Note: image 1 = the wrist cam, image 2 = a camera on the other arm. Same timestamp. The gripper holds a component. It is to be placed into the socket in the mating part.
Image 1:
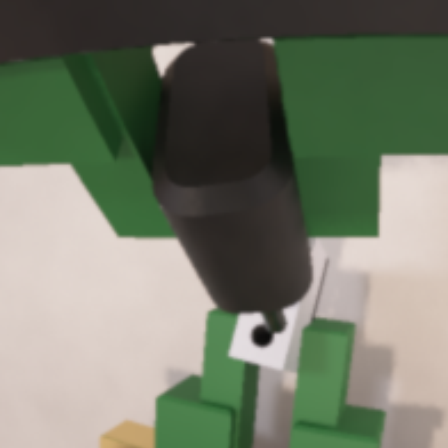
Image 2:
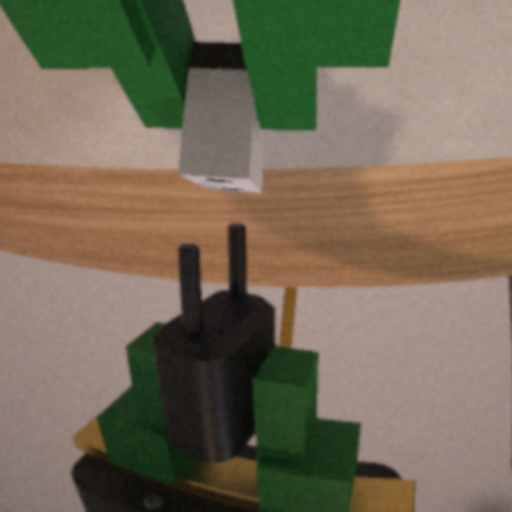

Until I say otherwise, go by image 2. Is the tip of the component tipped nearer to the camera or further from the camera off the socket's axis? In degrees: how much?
Nearer, 15.1°
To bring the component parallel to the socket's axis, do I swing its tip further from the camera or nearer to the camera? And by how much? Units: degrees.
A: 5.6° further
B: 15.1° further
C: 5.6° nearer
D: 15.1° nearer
B
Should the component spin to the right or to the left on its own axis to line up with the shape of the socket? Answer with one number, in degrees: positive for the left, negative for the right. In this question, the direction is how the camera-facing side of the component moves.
-22.3
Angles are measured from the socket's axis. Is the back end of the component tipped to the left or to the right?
right
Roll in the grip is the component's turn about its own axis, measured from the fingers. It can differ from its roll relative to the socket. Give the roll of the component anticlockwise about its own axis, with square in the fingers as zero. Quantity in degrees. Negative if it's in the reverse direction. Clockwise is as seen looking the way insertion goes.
8.5
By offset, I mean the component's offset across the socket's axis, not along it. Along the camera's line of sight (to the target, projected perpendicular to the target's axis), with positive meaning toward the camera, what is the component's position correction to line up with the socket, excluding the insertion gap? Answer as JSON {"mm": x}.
{"mm": 1.6}
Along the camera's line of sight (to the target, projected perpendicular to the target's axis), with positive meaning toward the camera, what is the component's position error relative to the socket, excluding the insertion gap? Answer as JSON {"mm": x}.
{"mm": -1.6}
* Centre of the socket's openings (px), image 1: [272, 295]
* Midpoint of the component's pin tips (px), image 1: [273, 283]
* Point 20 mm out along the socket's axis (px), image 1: [251, 277]
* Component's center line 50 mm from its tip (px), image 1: [221, 117]
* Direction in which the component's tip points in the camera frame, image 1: [0.04, 0.58, 0.82]
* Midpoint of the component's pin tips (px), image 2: [214, 234]
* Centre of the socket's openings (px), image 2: [226, 185]
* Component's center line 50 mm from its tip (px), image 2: [224, 418]
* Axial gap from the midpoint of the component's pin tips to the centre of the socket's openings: 10.5 mm
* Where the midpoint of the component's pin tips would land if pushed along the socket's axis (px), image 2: [217, 185]
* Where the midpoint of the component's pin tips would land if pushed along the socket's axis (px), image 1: [282, 292]
